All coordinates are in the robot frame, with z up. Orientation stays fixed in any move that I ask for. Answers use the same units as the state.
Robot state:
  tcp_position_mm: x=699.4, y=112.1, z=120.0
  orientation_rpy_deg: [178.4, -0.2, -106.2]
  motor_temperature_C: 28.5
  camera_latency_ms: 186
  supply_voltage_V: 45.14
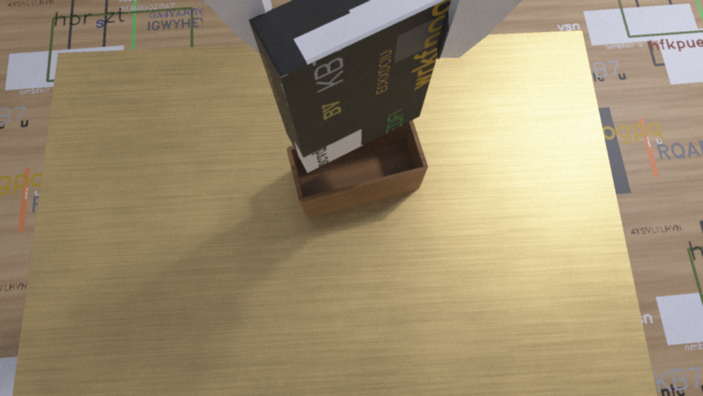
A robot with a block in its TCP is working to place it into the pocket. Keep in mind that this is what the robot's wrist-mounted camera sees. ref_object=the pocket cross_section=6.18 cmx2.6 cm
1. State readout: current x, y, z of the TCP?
x=699.4, y=112.1, z=120.0
